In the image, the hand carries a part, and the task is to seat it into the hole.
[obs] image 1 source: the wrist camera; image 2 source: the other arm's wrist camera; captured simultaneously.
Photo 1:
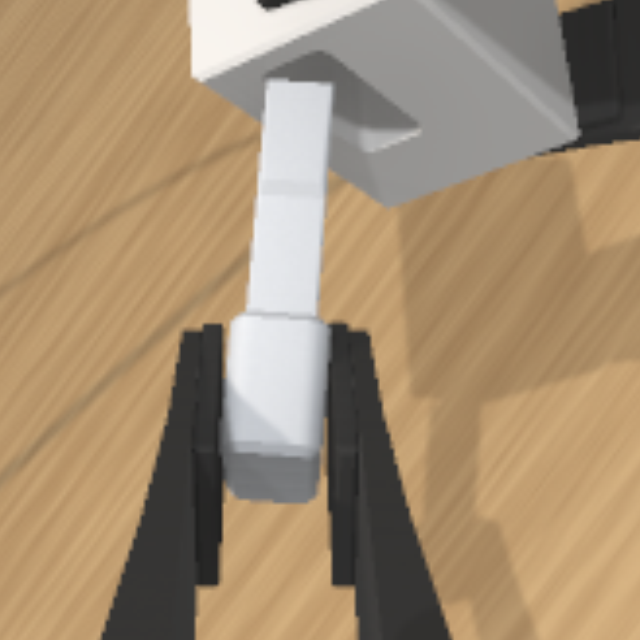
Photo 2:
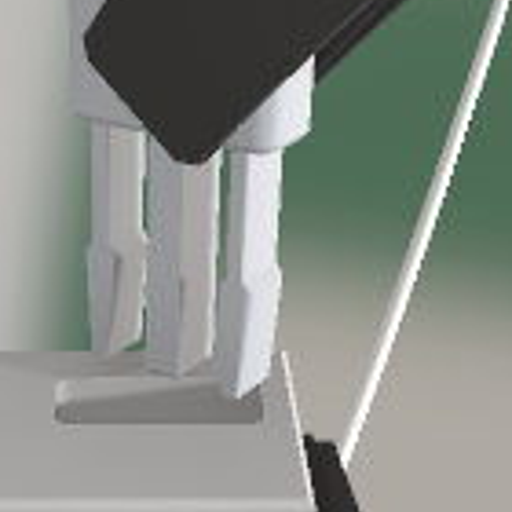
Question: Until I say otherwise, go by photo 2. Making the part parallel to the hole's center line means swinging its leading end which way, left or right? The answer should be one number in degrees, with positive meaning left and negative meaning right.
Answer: 0

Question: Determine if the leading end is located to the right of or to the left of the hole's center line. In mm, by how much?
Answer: right, 2.3 mm

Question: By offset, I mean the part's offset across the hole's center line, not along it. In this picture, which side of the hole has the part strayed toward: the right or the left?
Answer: It has strayed toward the right.

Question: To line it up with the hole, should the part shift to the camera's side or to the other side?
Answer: the camera's side

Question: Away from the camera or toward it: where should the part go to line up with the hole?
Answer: Toward it

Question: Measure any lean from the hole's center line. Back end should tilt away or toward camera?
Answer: toward

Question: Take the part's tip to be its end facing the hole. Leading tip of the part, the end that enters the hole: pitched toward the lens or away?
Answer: Toward the lens

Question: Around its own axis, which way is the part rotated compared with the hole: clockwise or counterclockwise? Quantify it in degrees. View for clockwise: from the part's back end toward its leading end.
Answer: clockwise, 35°

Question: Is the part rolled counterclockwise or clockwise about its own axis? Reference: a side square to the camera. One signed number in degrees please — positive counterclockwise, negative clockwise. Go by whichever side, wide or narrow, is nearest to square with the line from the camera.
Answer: -32

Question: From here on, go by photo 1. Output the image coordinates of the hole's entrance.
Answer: (345, 104)

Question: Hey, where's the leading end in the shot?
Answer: (299, 121)

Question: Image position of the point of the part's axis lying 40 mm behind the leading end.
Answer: (273, 442)

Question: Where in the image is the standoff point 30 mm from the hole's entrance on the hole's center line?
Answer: (365, 331)

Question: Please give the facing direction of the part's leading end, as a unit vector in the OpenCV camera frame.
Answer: [0.09, -0.93, 0.36]

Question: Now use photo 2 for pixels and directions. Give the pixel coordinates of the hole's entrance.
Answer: (158, 400)

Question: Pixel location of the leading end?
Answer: (178, 364)

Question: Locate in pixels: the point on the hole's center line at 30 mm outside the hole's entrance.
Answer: (164, 167)

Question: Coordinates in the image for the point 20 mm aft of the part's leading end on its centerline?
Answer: (183, 204)

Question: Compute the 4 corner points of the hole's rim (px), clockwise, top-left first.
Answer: (56, 377), (258, 377), (265, 424), (53, 424)

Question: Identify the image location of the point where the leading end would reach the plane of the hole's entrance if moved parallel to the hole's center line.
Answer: (178, 375)

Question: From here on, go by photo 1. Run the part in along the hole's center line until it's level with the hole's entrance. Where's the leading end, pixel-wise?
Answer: (298, 110)

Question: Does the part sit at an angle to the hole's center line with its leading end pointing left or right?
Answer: right
